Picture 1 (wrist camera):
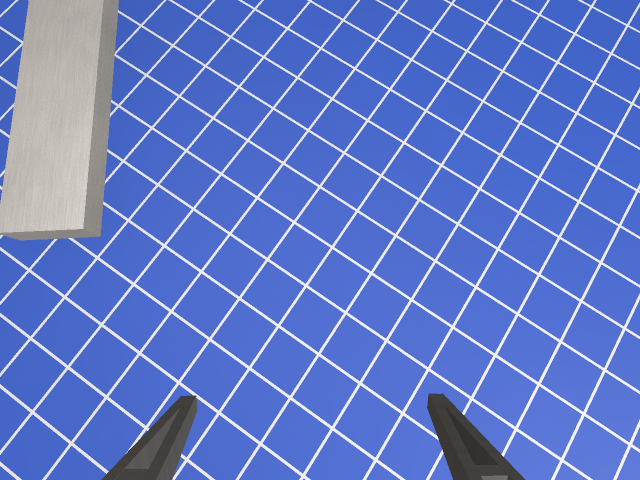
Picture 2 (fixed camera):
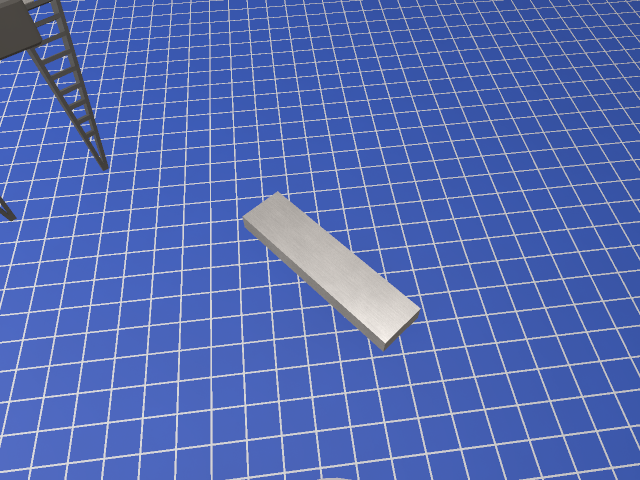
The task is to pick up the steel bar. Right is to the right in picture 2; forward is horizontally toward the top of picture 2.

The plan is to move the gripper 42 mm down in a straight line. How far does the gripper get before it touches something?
All the way
